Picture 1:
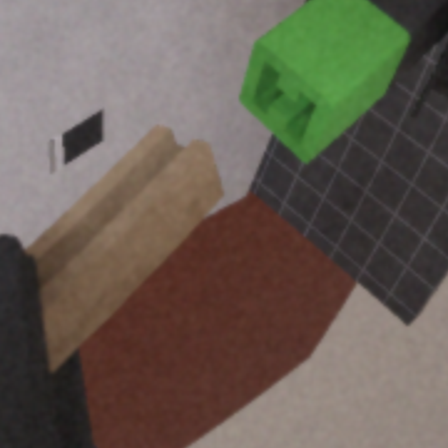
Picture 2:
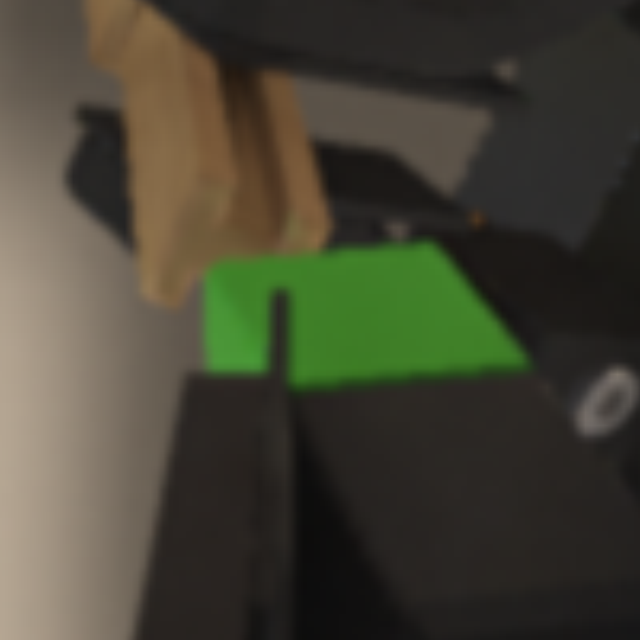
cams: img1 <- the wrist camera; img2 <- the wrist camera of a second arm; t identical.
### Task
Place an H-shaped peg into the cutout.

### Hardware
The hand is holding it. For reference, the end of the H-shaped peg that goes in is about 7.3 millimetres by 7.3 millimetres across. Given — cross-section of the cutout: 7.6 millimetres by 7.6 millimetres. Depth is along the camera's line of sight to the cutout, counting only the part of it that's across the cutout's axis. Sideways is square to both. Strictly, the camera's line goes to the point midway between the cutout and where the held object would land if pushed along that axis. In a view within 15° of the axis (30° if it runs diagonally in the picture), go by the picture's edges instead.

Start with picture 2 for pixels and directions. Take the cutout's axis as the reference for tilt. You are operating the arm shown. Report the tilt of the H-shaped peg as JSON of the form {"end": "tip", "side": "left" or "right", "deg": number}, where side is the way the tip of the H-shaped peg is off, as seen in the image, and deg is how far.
{"end": "tip", "side": "left", "deg": 8}

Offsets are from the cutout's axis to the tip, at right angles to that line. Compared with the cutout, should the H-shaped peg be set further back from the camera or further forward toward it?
Further back

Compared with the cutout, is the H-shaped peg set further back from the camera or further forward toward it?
Further forward

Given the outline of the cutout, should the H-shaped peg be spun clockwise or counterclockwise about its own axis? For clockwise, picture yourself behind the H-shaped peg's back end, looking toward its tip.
clockwise
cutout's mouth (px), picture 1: [282, 103]
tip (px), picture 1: [193, 156]
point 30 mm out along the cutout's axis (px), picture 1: [67, 266]
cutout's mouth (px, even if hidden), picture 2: [324, 365]
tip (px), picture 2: [236, 265]
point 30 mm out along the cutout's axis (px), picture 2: [203, 167]
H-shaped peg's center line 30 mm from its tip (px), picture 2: [203, 75]
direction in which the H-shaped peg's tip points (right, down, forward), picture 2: [0.10, 0.51, -0.86]
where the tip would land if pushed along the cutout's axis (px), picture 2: [287, 352]
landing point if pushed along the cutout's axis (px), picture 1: [269, 97]
